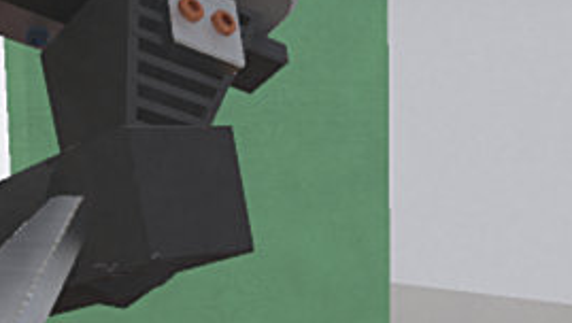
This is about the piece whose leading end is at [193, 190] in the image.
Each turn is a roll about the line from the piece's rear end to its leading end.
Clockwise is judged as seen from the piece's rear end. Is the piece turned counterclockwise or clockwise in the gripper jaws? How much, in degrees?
17° clockwise
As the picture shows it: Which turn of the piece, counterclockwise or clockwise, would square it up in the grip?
Clockwise
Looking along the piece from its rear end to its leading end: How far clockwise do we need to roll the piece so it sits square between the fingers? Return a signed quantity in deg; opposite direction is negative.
-17
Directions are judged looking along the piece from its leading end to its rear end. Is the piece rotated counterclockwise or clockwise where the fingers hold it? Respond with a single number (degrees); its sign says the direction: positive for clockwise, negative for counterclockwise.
-17
